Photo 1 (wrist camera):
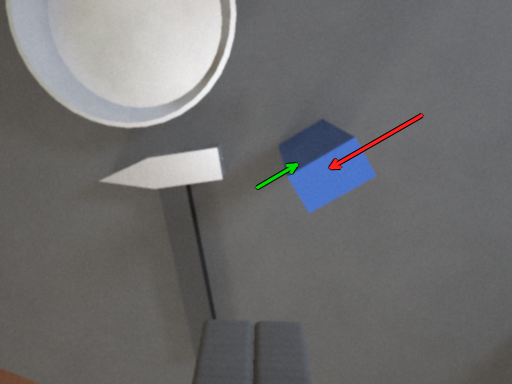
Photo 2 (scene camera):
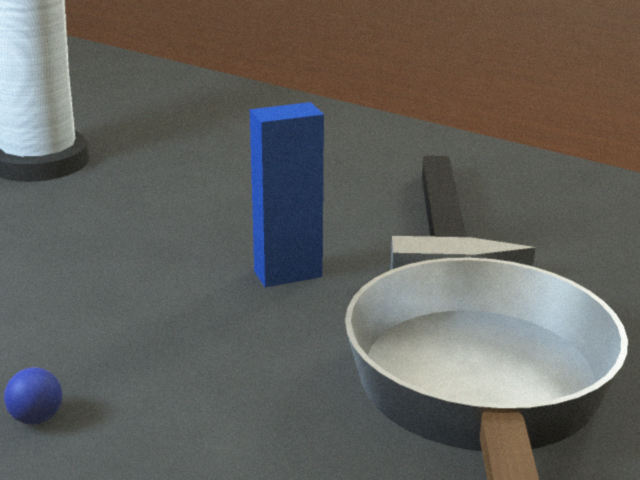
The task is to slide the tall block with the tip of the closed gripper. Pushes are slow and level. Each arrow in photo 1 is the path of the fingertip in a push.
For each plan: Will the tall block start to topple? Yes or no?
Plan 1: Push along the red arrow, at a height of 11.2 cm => Yes
